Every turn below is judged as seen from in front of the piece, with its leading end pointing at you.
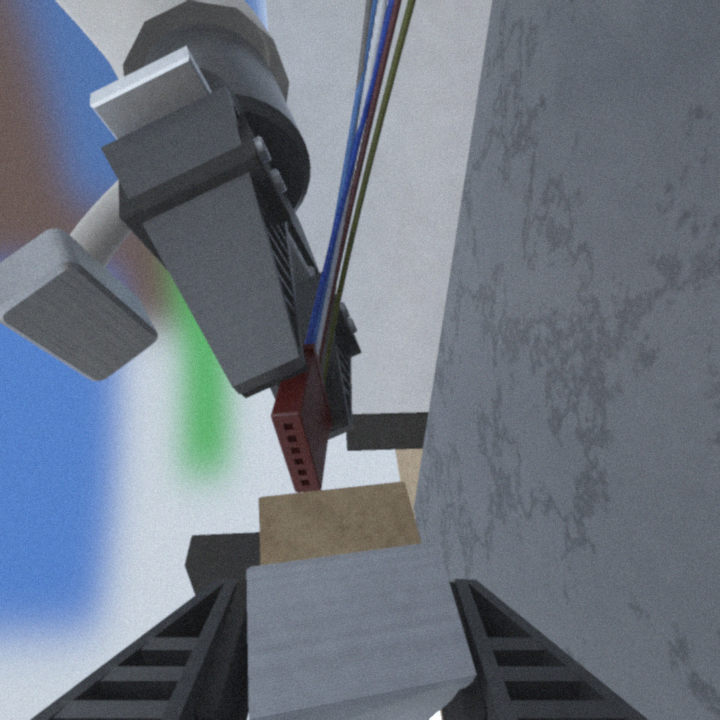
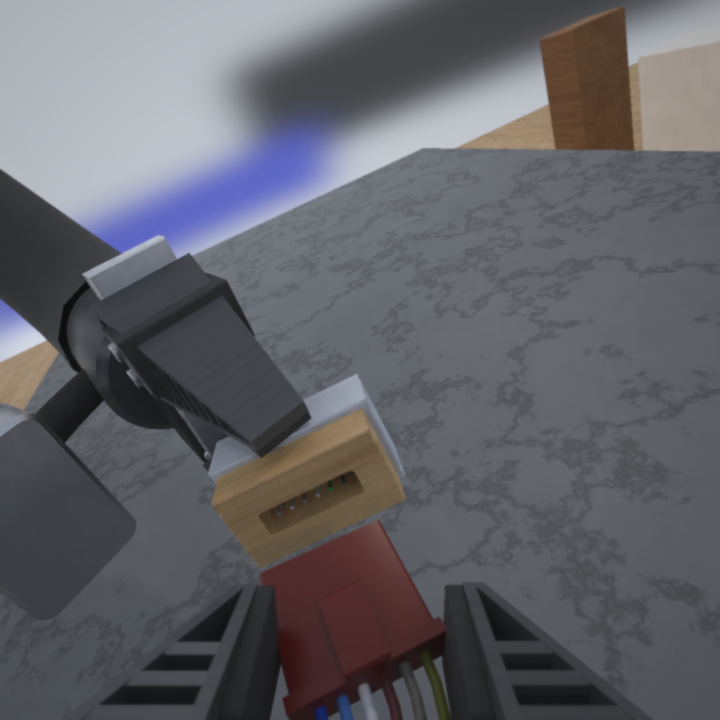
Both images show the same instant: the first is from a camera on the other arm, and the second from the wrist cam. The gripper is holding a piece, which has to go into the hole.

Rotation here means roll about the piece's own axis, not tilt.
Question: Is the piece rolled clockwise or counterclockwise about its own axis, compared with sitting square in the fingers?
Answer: clockwise
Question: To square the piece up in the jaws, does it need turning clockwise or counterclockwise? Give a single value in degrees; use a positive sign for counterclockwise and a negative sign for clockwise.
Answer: 9
